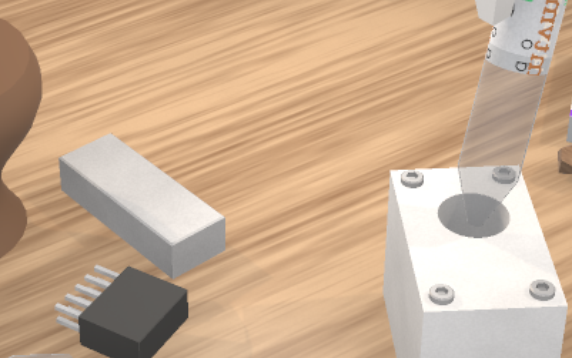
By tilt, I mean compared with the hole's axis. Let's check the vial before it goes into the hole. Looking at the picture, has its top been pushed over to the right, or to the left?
Right

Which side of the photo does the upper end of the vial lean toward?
The right.

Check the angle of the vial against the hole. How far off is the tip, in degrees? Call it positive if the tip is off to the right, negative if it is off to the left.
-8°

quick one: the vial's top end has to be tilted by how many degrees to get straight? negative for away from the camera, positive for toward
+19°

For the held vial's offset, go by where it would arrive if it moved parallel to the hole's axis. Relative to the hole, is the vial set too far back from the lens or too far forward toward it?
Too far forward toward the lens, 7 mm.

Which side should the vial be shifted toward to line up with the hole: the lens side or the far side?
the far side
